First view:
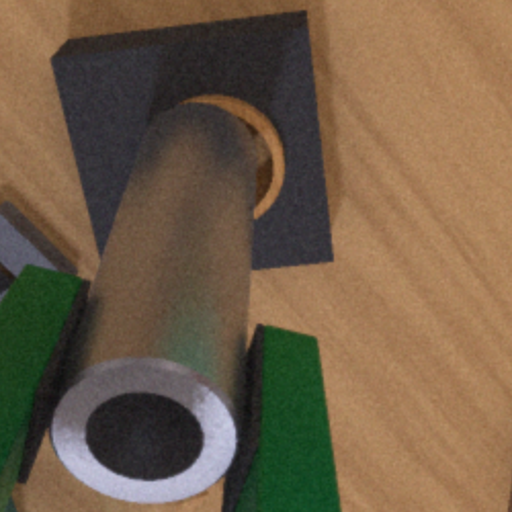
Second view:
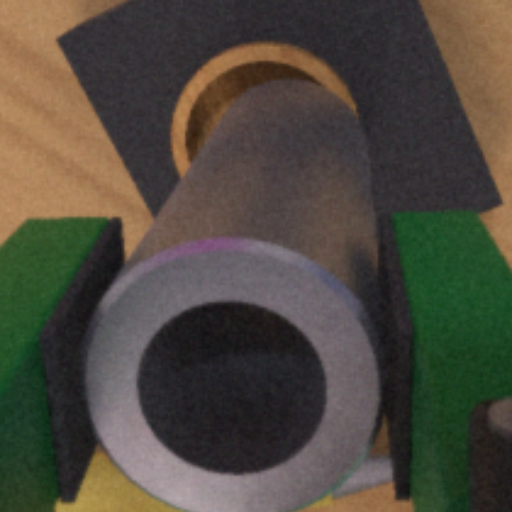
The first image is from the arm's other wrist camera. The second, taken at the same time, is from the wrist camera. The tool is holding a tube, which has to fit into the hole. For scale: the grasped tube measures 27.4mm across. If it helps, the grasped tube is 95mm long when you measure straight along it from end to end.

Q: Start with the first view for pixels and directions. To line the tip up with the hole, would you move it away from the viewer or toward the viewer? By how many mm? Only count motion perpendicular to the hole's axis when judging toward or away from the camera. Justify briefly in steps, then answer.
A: The first view: tip at (199, 157), hole at (214, 168)
The second view: tip at (289, 157), hole at (265, 141)
Let g be the gap along the axis, d the offset away from the first view's camera, and s the offset to the right in the first view
s ≈ -4.1 mm
In the first view it looks -1.8 mm out along the axis: 0.38 g + 0.92 d + 0.02 s = -1.8
In the second view it looks 1.8 mm out along the axis: 0.25 g - 0.93 d + 0.27 s = 1.8
Solving: g = 1.8 mm, d = -2.6 mm
=> Away, 2.6 mm
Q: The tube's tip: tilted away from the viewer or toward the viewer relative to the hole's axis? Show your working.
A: Tip at (199, 157)
50 mm back along its center line: (177, 269)
If it were straight, that would be at (174, 256)
The difference has a component of 12.2 px away from the viewer
At about 4.72 px/mm, that's 12.2 / 4.72 = 2.6 mm
Its back end leans asin(2.6 / 50) = 3° that way, so its tip points toward the viewer
=> Toward
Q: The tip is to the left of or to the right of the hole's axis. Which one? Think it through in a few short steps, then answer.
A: Tip at (199, 157), hole at (214, 168)
Gap along the axis ≈ 1.8 mm
Pushed straight in, it lands at (199, 154)
Its miss has a component of 17.3 px to the left
Scale that way ≈ 4.21 px/mm
Offset = 17.3 / 4.21 = 4.1 mm
=> Left
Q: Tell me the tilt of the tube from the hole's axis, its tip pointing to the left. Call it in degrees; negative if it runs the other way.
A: 1
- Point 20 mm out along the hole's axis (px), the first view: (207, 202)
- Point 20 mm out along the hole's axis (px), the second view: (259, 173)
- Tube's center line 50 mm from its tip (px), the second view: (269, 240)
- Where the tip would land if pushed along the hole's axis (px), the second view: (290, 154)
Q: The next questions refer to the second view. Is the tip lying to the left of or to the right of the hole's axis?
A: Right
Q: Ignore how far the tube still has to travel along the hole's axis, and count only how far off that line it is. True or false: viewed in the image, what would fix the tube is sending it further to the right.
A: False
